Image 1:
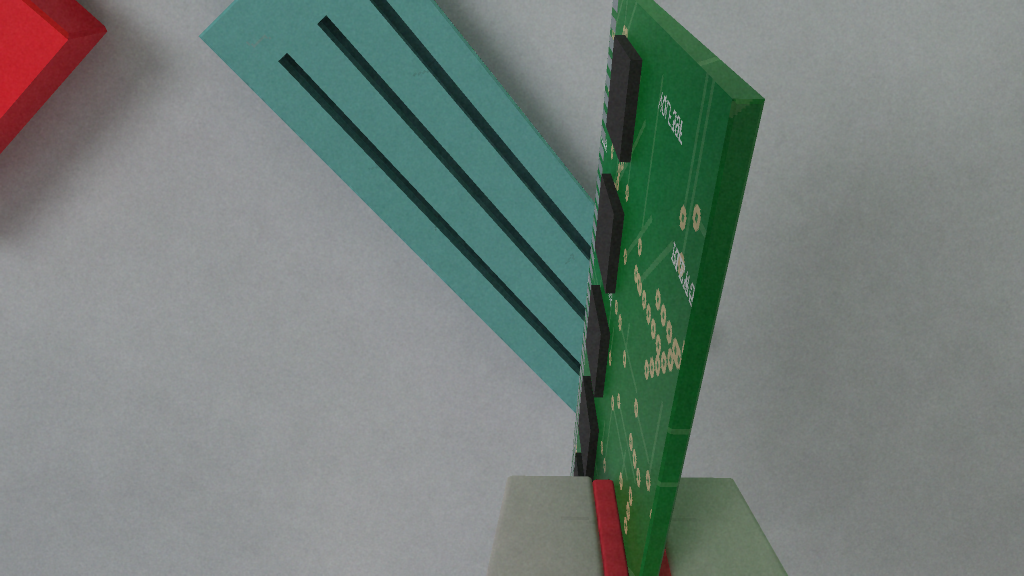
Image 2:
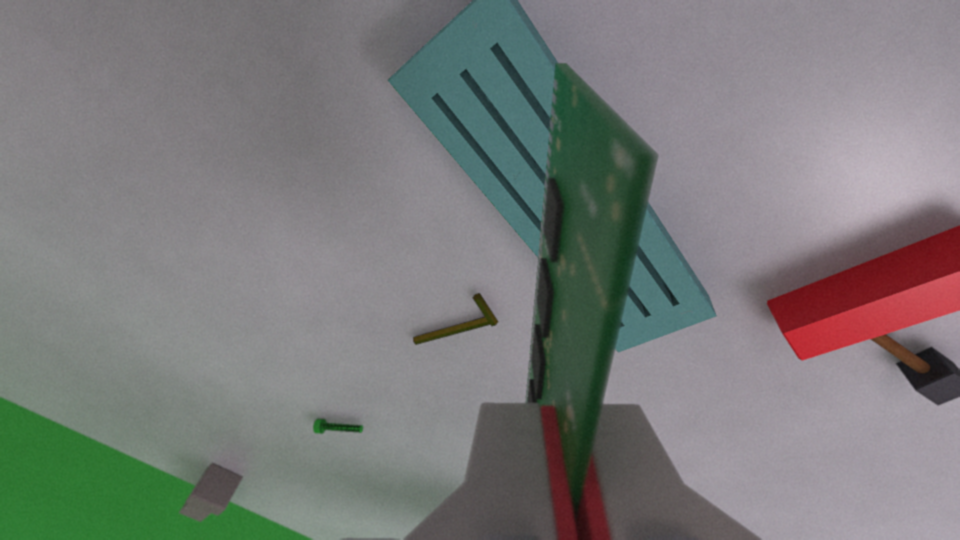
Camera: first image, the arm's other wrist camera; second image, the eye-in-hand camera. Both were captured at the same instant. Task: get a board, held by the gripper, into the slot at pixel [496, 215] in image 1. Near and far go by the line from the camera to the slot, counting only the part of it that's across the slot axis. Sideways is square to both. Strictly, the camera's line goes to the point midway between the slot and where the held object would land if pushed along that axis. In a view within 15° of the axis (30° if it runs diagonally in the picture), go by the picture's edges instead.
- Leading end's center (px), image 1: (587, 346)
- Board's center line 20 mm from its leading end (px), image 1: (604, 449)
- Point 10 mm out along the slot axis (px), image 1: (502, 233)
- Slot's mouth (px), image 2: (569, 212)
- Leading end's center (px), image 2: (536, 316)
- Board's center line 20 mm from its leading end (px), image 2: (548, 389)
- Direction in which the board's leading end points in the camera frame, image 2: [0.01, -0.54, 0.84]
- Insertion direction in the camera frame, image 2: [0.14, -0.62, 0.77]
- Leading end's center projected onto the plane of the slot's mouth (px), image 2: (543, 201)
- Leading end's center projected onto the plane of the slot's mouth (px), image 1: (533, 228)
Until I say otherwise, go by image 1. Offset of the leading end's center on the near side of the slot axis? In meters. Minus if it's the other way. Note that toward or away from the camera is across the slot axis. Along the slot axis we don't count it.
-0.0056
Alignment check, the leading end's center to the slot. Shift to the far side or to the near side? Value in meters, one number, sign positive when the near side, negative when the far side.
0.0056
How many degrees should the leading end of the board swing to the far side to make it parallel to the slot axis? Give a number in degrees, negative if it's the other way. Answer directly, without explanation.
3
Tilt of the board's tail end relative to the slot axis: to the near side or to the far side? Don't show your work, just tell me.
Far side
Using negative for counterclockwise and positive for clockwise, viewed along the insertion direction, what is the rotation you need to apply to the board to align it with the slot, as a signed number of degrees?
-39°
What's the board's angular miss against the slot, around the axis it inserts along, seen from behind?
39 degrees clockwise
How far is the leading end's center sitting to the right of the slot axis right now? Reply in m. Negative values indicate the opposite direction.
0.0062
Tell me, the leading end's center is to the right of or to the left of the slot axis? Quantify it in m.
Right, 0.0062 m
